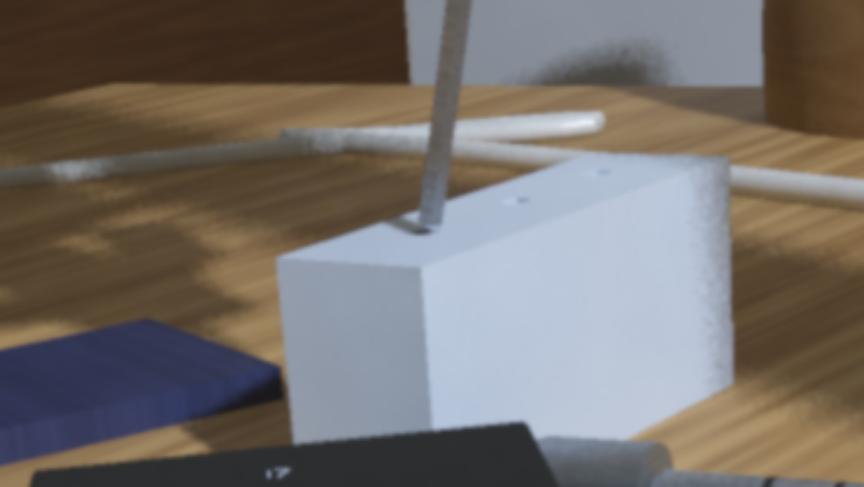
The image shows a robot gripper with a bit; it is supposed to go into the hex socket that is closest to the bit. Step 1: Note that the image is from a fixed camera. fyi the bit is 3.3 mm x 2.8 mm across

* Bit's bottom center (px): (430, 222)
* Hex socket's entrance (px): (424, 231)
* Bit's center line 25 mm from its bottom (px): (457, 16)
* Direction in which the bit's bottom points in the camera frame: [-0.07, 0.82, 0.57]
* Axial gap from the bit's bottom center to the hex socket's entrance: 1.6 mm
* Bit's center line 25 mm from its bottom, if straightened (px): (415, 6)
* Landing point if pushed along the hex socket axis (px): (430, 235)
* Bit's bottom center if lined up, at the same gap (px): (423, 218)
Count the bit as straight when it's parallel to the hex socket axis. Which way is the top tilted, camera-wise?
Toward the camera.
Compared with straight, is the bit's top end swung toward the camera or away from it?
The top end is swung toward the camera.
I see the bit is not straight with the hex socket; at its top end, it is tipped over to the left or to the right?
It is tipped to the right.
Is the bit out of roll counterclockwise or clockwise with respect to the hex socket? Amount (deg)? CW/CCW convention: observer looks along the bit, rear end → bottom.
Can't tell exactly from this view: probably between 1° clockwise and 39° counterclockwise. I'd look again from closer, or from another side.
